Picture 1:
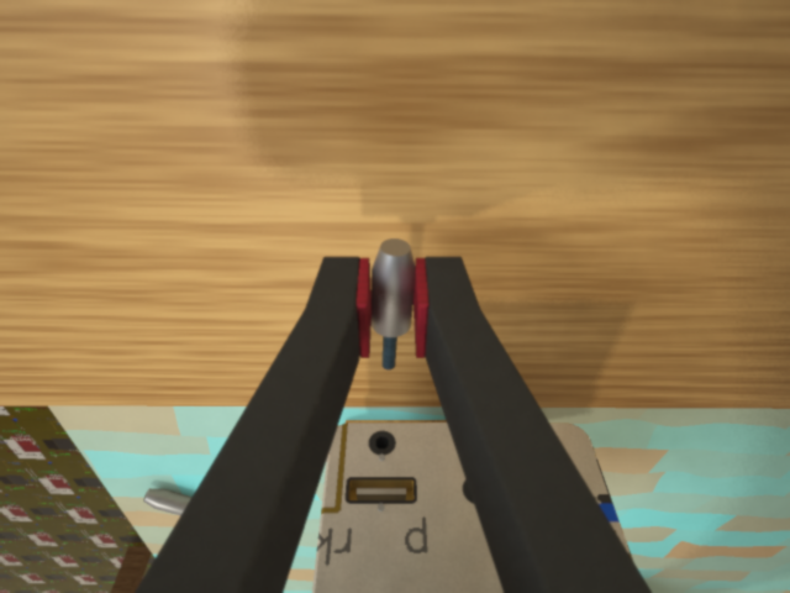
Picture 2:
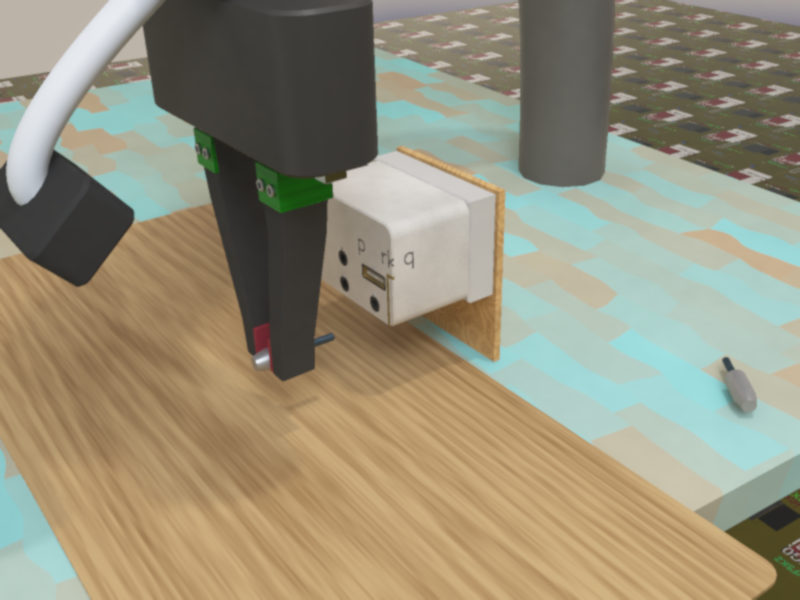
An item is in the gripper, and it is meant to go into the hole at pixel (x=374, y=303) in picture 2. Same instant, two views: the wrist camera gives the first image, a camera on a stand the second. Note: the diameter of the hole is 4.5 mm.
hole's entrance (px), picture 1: (382, 442)
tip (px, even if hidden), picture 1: (388, 366)
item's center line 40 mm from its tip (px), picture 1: (394, 256)
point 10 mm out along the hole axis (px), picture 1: (381, 424)
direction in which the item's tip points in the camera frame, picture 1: [-0.05, 0.74, 0.67]
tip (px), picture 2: (333, 336)
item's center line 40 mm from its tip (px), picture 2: (259, 362)
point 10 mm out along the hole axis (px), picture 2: (358, 310)
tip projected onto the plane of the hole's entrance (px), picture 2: (373, 321)
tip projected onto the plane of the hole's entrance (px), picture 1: (388, 413)

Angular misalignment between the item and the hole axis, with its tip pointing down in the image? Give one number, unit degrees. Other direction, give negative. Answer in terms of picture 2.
1

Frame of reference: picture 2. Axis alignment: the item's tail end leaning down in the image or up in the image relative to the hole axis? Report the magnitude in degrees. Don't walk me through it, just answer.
up, 1 degree

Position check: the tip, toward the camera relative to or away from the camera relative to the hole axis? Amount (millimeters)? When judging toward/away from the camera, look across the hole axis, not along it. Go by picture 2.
away, 7.5 mm

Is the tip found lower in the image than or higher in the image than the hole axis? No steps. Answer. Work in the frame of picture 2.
lower

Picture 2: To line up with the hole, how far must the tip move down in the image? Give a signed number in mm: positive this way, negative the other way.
-7.9

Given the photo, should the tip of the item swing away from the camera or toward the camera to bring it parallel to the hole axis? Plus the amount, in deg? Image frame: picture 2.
away, 2 degrees

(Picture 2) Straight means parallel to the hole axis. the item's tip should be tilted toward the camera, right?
no

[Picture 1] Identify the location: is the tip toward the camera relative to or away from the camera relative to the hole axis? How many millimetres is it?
away, 10.7 mm
